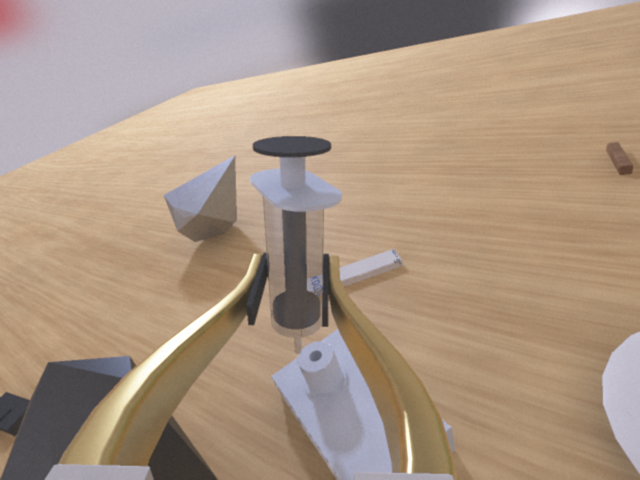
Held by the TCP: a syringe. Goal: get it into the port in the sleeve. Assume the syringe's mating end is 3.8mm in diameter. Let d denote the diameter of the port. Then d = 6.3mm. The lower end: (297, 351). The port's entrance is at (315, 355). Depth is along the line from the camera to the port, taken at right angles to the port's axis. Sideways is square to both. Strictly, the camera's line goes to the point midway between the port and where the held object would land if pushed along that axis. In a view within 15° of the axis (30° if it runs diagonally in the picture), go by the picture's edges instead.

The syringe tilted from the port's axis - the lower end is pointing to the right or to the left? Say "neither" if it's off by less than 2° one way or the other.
left

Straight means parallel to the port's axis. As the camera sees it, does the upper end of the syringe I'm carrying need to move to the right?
No

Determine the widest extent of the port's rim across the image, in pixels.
14

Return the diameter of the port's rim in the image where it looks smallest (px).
10

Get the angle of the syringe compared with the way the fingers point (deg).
90

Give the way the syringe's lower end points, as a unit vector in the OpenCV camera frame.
[0.00, 0.89, 0.45]

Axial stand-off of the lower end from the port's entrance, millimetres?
6.1 mm

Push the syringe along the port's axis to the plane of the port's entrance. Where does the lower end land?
(301, 360)

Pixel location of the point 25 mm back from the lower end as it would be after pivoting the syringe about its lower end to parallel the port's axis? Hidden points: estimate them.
(280, 313)
